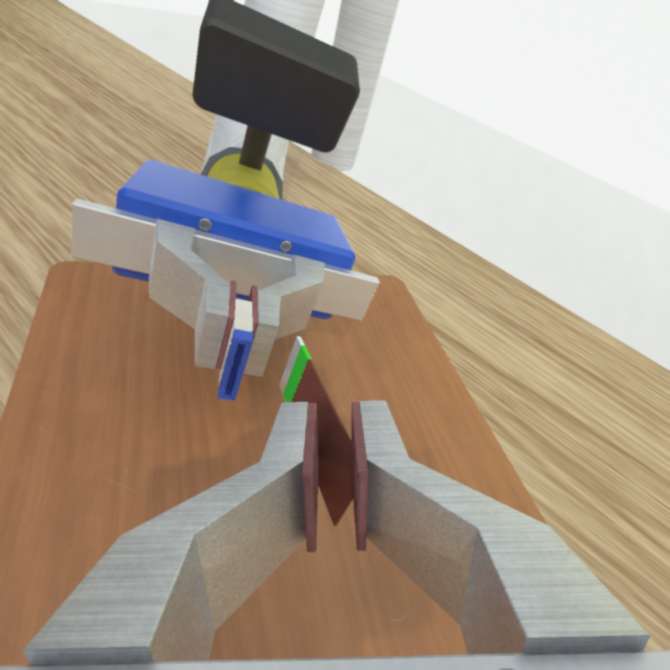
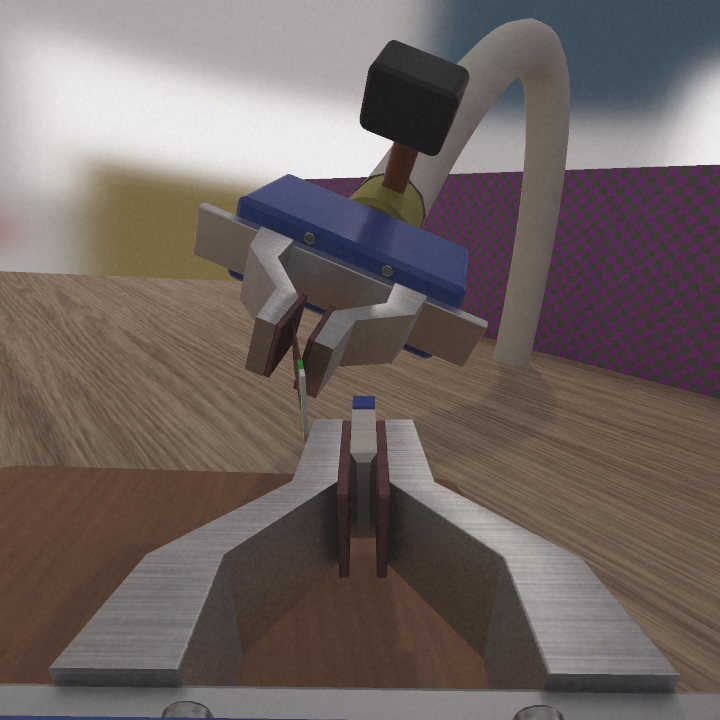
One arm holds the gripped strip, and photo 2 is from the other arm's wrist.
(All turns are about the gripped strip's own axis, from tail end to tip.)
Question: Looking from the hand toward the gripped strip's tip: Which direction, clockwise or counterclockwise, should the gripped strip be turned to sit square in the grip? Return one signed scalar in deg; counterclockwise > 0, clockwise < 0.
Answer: 21.7
